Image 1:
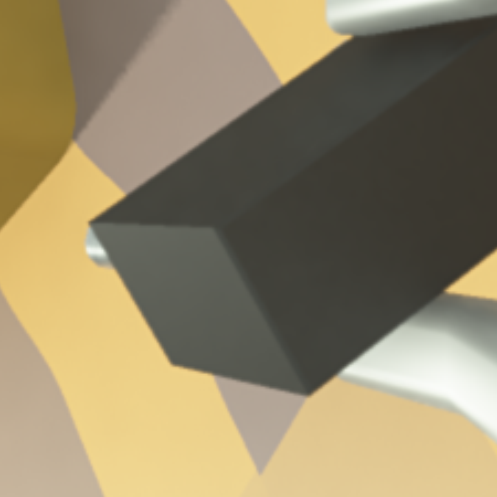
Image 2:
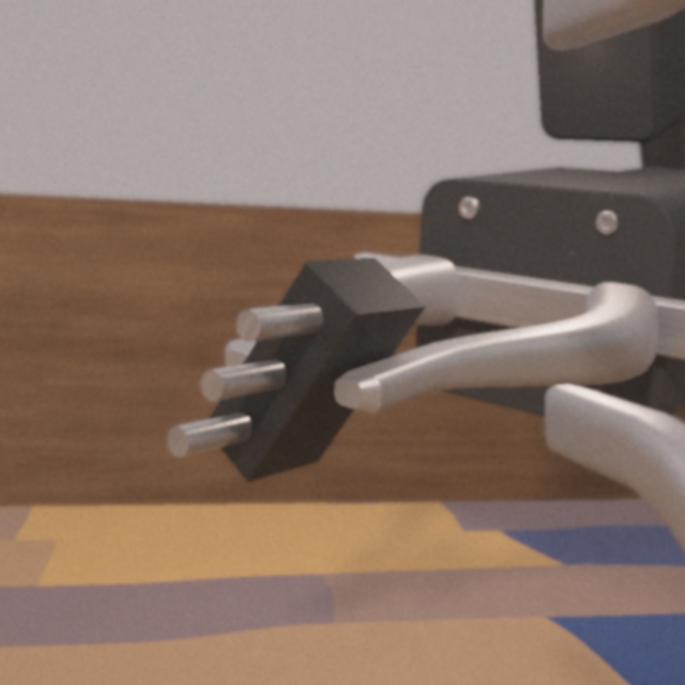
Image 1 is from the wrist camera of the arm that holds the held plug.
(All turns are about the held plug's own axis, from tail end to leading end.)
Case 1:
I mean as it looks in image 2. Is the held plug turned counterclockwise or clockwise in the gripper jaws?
clockwise
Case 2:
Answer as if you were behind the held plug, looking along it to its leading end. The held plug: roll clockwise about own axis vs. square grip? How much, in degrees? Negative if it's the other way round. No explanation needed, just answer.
-32
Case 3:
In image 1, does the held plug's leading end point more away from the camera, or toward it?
away
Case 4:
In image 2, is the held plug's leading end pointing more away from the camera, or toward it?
toward
